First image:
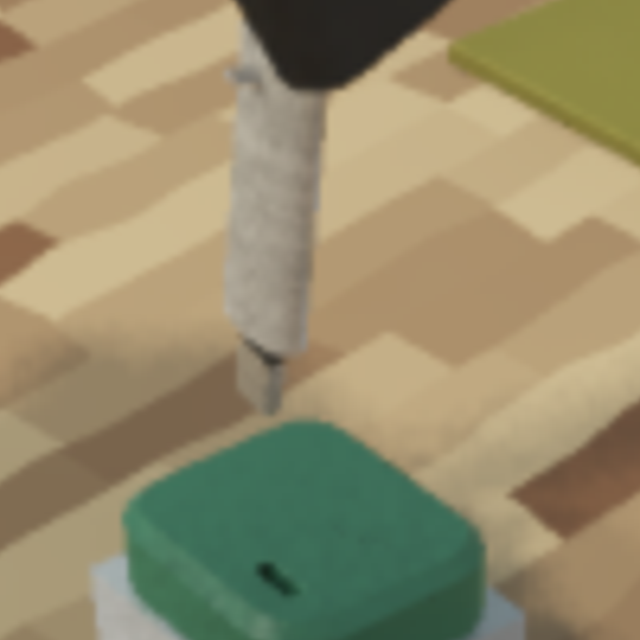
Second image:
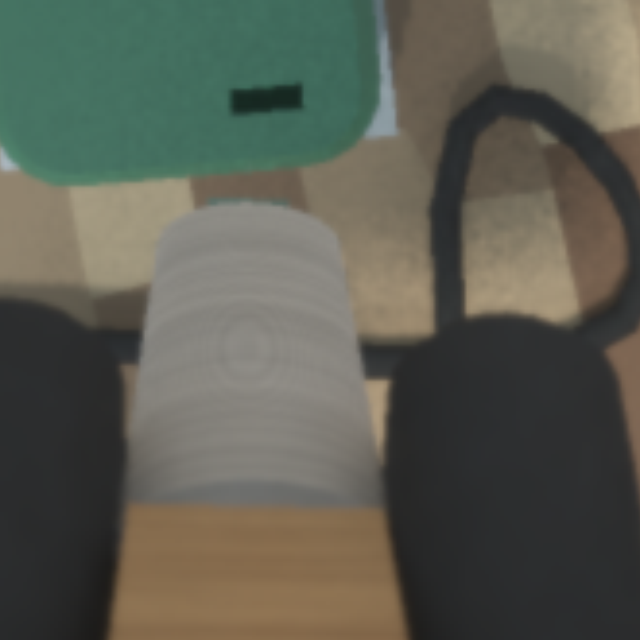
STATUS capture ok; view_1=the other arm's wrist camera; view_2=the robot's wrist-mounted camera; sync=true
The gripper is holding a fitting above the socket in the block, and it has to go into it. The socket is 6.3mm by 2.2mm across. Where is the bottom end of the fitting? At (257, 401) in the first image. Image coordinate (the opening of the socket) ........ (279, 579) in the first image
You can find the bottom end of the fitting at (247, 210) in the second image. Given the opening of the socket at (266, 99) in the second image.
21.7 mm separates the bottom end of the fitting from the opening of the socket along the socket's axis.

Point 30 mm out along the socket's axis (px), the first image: (263, 333)
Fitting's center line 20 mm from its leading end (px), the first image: (272, 219)
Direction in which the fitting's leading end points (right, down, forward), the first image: [-0.12, 0.72, 0.68]
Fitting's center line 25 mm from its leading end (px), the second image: (250, 330)
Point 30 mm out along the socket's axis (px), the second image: (260, 252)
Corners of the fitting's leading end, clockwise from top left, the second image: (212, 197), (283, 199), (283, 222), (211, 220)
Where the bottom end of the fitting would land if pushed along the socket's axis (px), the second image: (254, 105)
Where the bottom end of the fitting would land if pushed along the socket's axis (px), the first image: (269, 575)
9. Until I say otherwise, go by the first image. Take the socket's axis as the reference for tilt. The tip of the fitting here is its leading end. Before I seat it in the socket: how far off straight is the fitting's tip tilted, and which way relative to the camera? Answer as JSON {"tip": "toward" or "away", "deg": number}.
{"tip": "toward", "deg": 2}
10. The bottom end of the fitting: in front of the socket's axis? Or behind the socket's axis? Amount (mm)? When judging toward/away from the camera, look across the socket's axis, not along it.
Behind, 1 mm
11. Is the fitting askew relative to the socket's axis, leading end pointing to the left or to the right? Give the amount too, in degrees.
Left, 7°
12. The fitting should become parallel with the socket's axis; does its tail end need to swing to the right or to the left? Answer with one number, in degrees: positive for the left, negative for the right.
+7
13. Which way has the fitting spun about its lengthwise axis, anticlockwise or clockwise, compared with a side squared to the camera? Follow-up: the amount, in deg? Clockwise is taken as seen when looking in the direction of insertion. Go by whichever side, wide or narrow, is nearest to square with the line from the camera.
Hard to tell from this view: probably between 15° anticlockwise and 58° anticlockwise. A closer look or another angle would help.
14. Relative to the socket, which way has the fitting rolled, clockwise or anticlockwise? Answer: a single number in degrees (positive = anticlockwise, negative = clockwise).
-7
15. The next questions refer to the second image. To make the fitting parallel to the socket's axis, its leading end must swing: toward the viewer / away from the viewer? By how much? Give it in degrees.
Toward, 7°
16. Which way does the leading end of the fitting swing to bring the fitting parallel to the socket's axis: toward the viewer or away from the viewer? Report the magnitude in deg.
Toward, 7°
